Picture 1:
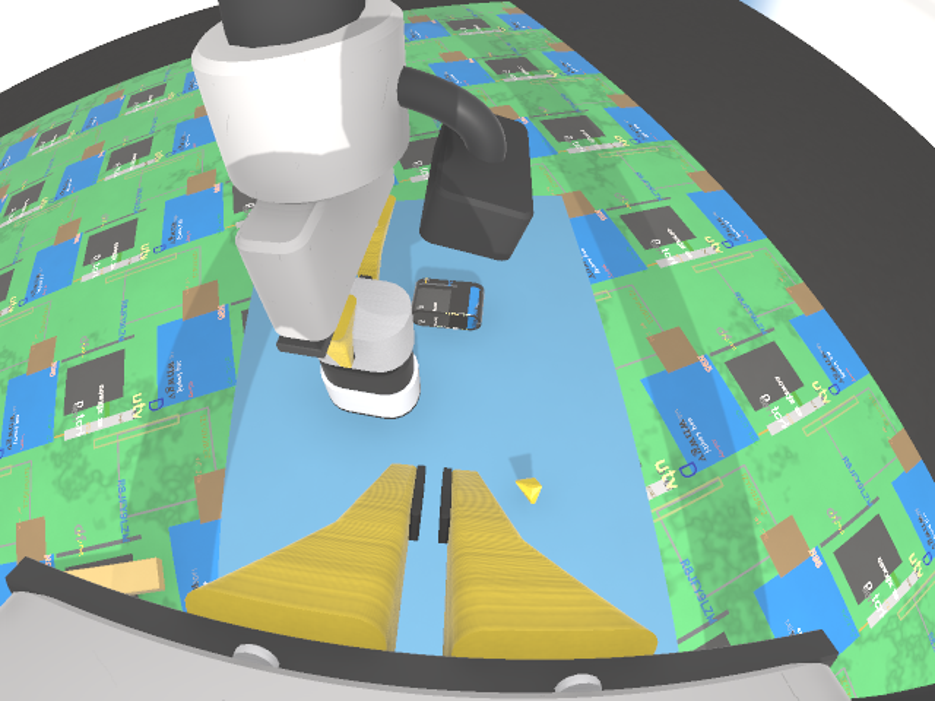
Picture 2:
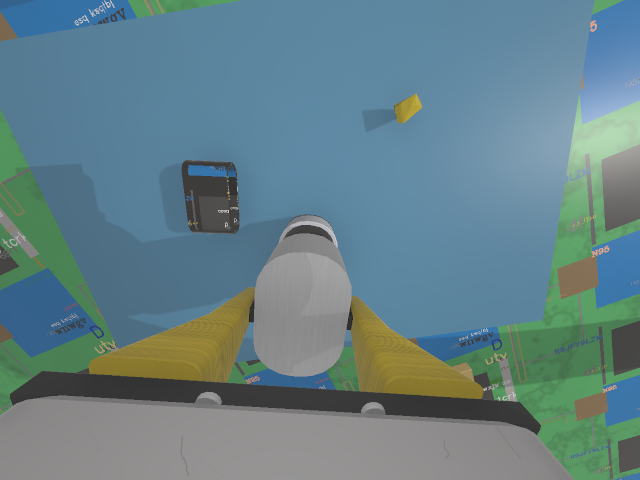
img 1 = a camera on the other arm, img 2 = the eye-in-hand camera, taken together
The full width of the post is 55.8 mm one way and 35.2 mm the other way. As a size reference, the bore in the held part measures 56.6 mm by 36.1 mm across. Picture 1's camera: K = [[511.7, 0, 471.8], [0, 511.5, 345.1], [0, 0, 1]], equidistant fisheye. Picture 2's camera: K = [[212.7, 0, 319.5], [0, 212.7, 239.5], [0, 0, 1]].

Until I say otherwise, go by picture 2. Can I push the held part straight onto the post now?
Yes. It's lined up and straight, so guide it straight on.
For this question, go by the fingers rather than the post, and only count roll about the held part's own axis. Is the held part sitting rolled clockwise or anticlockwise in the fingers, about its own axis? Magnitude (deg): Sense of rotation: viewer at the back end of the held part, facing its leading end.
0°
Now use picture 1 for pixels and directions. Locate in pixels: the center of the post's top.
[364, 350]
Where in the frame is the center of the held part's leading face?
[361, 339]
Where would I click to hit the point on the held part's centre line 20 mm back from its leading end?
[356, 317]
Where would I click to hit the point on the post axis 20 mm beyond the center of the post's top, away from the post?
[359, 330]
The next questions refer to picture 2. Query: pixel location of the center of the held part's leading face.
[304, 285]
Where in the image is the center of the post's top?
[305, 276]
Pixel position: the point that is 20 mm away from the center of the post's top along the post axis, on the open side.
[303, 293]
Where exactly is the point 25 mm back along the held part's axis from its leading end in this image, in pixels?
[301, 313]
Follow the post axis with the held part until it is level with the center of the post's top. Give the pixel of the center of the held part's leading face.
[305, 276]
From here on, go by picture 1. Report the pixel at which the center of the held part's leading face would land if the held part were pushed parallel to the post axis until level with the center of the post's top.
[364, 350]
